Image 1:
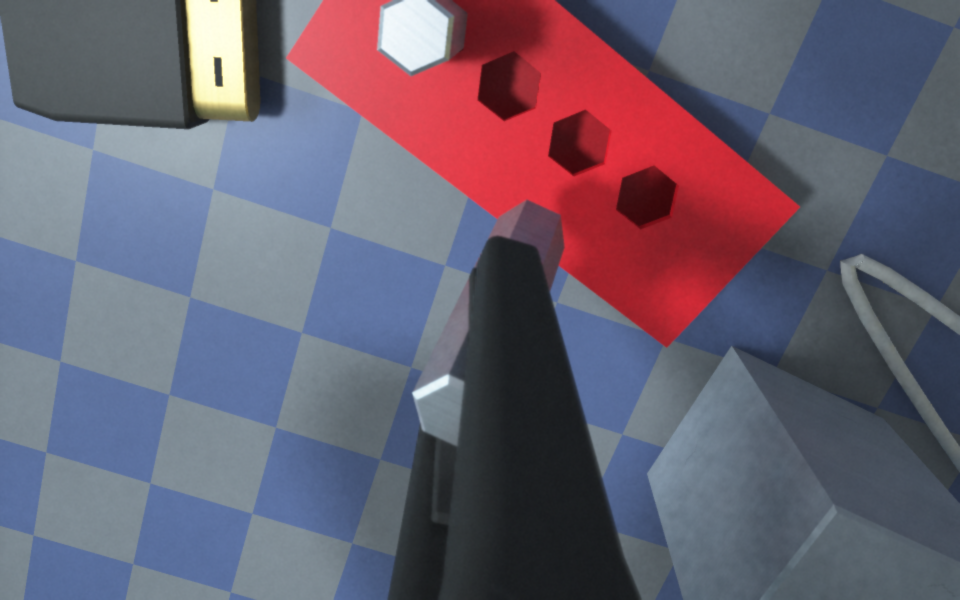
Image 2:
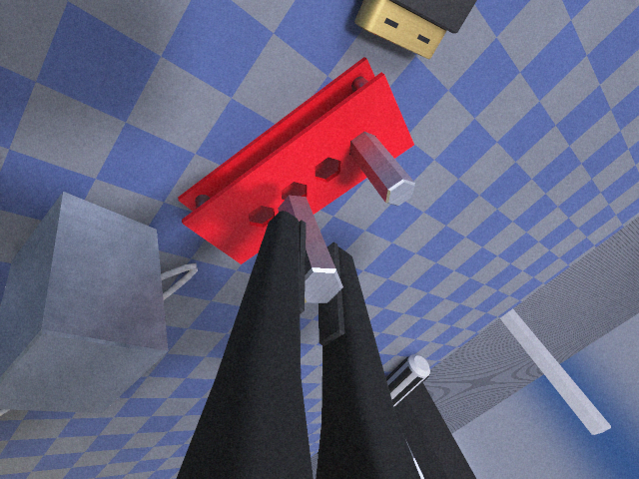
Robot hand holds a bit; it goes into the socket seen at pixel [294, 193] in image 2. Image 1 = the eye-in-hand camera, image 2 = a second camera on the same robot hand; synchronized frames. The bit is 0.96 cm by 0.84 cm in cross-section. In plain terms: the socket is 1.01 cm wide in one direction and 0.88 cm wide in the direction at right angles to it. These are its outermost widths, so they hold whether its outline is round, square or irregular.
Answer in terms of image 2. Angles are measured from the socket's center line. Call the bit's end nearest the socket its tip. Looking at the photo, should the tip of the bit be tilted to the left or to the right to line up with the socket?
To the left.
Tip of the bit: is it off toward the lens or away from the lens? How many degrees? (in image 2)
Away from the lens, 19°
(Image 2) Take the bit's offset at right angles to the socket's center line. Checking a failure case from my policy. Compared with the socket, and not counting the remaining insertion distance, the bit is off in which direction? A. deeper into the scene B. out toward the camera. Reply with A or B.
B
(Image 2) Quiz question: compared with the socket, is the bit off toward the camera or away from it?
Toward it
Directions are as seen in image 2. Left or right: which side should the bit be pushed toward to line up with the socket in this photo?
right
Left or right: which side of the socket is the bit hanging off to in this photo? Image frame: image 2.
left
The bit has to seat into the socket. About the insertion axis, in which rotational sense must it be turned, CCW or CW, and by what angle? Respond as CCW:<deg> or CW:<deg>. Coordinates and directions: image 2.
CW:15
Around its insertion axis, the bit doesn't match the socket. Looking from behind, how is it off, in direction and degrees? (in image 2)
Counter-clockwise by 15°
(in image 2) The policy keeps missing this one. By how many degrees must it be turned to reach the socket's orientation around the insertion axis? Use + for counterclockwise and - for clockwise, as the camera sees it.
-15°
